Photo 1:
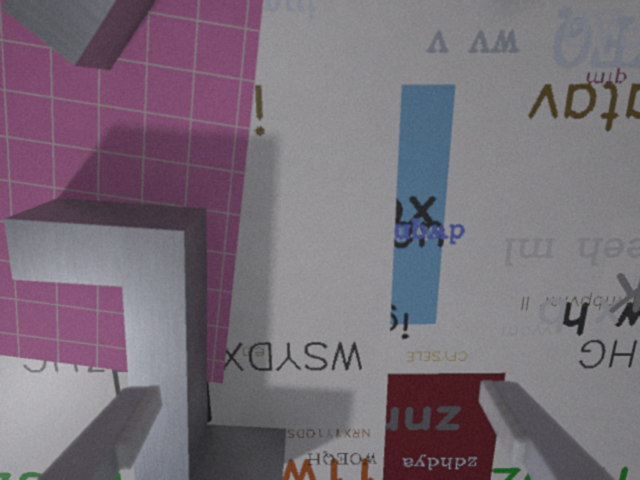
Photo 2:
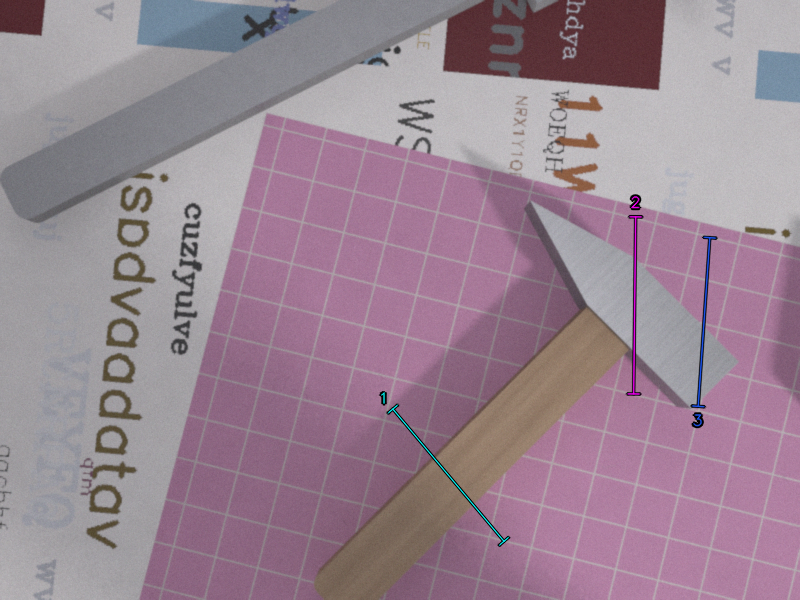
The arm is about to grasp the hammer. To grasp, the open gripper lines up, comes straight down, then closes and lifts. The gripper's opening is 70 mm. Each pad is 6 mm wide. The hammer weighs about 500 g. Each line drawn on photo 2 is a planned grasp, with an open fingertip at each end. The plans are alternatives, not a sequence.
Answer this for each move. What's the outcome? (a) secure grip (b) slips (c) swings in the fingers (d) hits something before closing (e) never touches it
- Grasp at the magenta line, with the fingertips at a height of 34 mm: e
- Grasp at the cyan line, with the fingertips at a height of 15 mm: c
